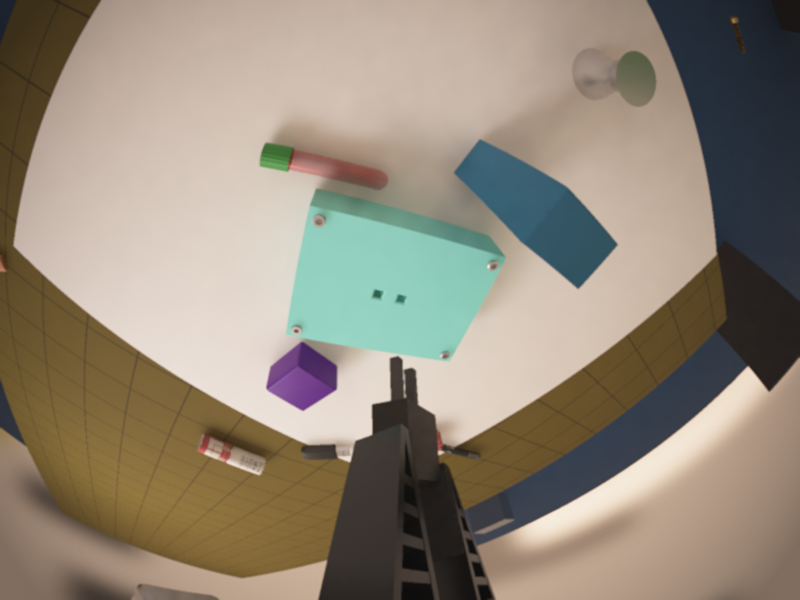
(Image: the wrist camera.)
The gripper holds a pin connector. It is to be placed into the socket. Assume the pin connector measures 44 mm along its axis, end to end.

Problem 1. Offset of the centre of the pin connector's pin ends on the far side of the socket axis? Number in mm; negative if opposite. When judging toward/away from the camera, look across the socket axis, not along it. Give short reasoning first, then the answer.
Leading end at (403, 364), socket at (390, 297)
Gap along the axis ≈ 48.2 mm
Pushed straight in, it lands at (391, 292)
Its miss has a component of 4.6 px towards the camera
Scale that way ≈ 1.68 px/mm
Offset = 4.6 / 1.68 = 2.7 mm
So: -2.7
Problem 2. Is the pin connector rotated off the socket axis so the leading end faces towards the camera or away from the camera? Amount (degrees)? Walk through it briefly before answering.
If it were straight, the pin connector would be seen about 47° from end-on
It's seen about 66° from end-on
Its back end leans 66 - 47 = 19° away from the camera, so its leading end points towards the camera
So: Towards, 19°
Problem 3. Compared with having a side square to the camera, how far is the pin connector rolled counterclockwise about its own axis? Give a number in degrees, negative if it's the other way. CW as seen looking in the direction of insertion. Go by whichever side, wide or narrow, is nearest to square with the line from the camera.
25
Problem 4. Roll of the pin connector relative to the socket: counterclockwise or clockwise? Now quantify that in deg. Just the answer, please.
Clockwise, 43°
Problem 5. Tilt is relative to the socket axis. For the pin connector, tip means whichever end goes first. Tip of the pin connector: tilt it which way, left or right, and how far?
6° to the left
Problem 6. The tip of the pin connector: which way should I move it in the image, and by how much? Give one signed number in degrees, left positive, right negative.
6°
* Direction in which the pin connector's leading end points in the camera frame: [-0.04, -0.82, 0.58]
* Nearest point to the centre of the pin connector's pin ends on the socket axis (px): (401, 369)
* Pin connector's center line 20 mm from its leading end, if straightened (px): (410, 406)
